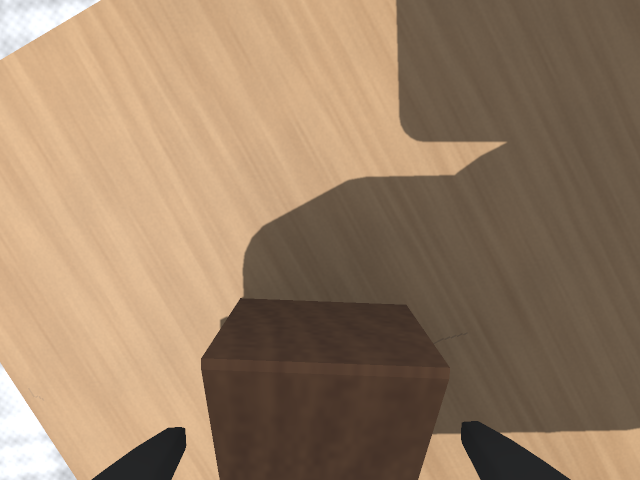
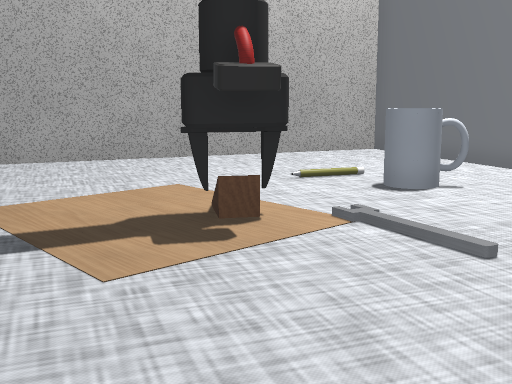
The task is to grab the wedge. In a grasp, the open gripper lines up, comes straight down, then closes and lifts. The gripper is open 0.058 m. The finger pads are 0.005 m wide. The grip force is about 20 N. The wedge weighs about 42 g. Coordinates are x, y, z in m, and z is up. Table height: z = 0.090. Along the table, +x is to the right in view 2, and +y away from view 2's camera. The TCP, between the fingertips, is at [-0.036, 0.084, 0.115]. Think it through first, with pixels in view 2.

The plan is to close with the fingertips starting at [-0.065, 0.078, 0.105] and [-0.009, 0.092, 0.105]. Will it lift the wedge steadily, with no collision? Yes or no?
Open fingertips: [207, 200] and [260, 197]
Their height above the table: 0.015 m
Way in: clear.
The fingers overlap it by 0.017 m from their tips.
Width at the pads: 0.042 m
Once gripped, the pads press on it head-on.
Weight: about 42 g
Center of mass: [235, 199], 0.001 m horizontally from the middle of where it's gripped
The pads can hold that.
Answer: Yes
